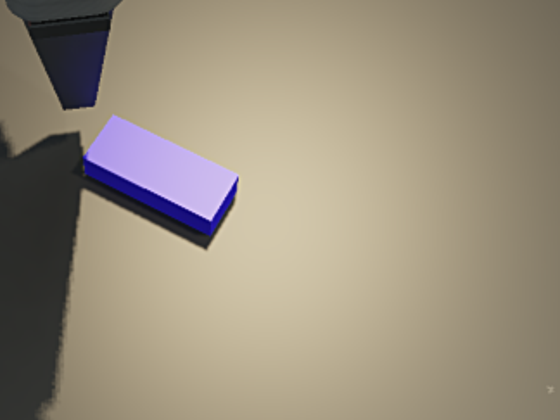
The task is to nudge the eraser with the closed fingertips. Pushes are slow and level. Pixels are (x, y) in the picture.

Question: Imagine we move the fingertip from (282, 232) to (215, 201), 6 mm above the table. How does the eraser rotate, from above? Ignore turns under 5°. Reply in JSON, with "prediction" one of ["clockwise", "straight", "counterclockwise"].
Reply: {"prediction": "straight"}
